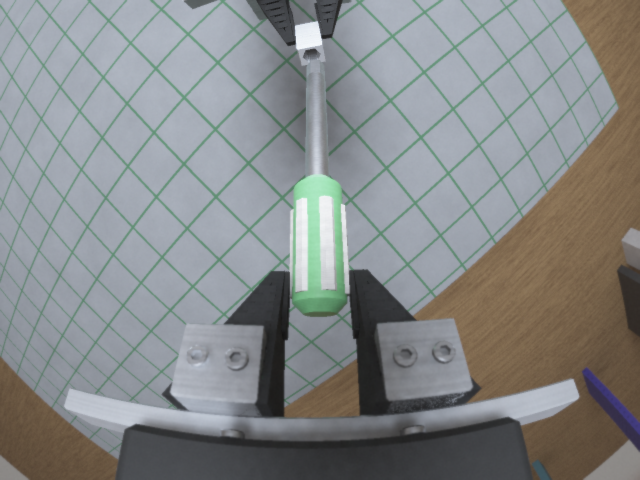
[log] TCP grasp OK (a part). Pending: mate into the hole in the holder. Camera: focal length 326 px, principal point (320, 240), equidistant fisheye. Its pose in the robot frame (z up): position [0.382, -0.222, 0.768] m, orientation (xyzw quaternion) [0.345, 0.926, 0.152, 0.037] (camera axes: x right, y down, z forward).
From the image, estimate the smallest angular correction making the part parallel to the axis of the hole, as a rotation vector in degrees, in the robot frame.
[-1, -3, 3]

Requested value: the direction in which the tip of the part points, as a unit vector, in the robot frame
[-0.49, -0.57, -0.66]

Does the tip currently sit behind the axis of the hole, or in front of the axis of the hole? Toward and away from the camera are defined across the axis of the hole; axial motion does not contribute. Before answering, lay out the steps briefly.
Tip at (315, 65), hole at (311, 55)
Gap along the axis ≈ 11.3 mm
Pushed straight in, it lands at (313, 52)
Its miss has a component of 3.1 px toward the viewer
Scale that way ≈ 1.71 px/mm
Offset = 3.1 / 1.71 = 1.8 mm
=> in front

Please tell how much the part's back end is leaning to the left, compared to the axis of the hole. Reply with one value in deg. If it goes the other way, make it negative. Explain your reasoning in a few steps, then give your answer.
Tip at (315, 65)
50 mm back along its center line: (317, 151)
If it were straight, that would be at (327, 149)
The difference has a component of 10.4 px to the left
At about 2.92 px/mm, that's 10.4 / 2.92 = 3.6 mm
Its back end leans asin(3.6 / 50) = 4° that way, so its tip points to the right
=> 4

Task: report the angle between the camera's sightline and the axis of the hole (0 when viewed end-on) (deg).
34

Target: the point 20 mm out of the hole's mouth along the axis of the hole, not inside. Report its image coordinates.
(315, 80)

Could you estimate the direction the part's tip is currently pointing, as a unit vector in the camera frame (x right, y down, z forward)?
[-0.02, -0.92, 0.39]

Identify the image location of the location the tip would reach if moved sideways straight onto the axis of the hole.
(313, 69)
